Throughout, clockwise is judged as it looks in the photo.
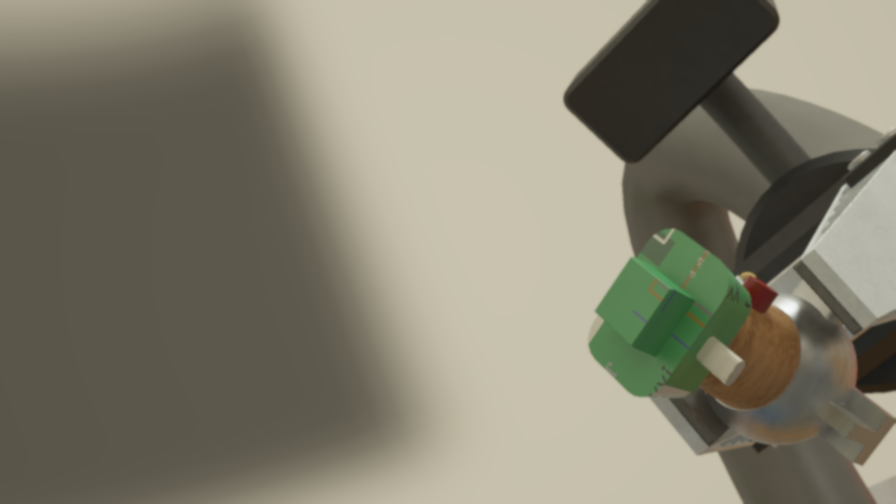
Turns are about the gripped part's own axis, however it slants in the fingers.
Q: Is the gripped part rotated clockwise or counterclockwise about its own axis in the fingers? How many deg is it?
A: Counterclockwise, 18°
